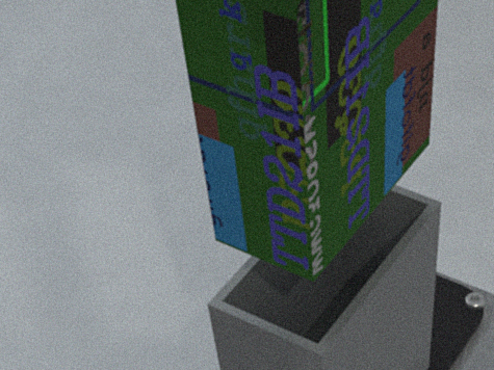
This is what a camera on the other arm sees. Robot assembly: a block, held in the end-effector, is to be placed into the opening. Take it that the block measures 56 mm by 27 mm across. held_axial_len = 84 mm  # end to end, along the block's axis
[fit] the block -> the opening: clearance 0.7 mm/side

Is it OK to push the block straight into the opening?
Yes. It's lined up and straight, so guide it straight in.

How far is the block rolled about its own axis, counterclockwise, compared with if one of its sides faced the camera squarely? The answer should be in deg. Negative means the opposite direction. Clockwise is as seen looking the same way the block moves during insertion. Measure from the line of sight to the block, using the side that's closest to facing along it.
-33
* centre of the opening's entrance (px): (329, 250)
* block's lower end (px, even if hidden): (327, 192)
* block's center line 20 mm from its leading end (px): (324, 125)
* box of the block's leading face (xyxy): [221, 117, 424, 280]
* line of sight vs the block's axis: 49°
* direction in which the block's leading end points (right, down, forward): [0.01, 0.60, 0.80]
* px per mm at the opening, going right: 3.8
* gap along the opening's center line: 19.5 mm
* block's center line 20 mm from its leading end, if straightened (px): (324, 125)
